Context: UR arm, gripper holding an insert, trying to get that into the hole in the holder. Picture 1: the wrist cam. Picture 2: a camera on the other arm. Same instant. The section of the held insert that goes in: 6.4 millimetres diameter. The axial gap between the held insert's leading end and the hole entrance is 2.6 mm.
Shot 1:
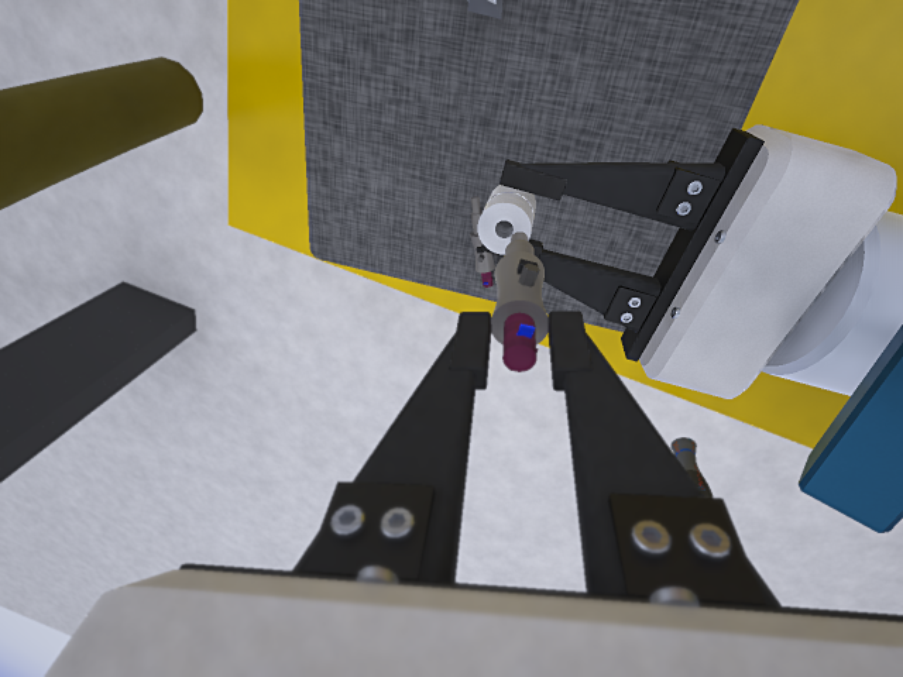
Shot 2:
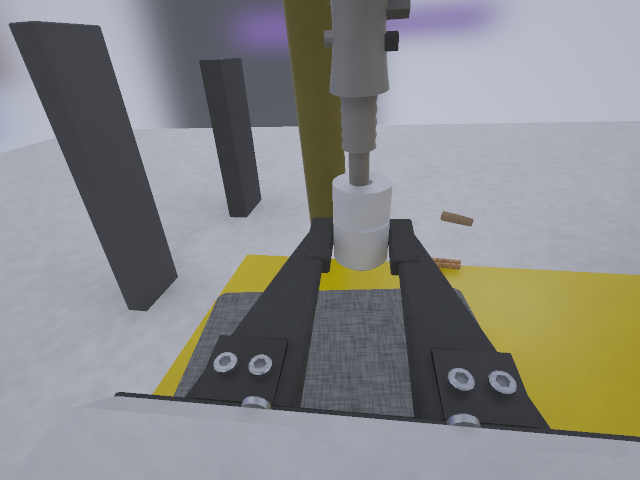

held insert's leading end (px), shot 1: (519, 239)
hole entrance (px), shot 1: (504, 229)
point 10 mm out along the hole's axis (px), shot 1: (501, 239)
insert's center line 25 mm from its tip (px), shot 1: (519, 270)
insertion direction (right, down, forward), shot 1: [0.20, -0.53, 0.82]
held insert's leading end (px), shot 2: (359, 181)
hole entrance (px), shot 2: (362, 181)
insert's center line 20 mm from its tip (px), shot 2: (359, 118)
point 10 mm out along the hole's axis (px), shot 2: (362, 152)
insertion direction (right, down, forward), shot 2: [0.04, 0.85, 0.52]
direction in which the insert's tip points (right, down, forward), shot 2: [0.07, 0.80, 0.60]
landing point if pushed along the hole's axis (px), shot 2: (358, 189)
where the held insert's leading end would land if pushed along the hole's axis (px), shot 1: (520, 236)
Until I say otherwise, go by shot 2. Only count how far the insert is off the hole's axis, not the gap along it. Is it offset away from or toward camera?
Toward
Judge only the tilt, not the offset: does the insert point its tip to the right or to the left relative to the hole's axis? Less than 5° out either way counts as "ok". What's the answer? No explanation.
ok
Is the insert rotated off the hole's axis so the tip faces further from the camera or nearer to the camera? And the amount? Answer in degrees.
5.6° further
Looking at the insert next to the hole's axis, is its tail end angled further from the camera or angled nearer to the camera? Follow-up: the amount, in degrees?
5.6° nearer
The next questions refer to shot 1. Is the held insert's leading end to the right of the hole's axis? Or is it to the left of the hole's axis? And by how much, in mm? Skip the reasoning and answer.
7 mm right
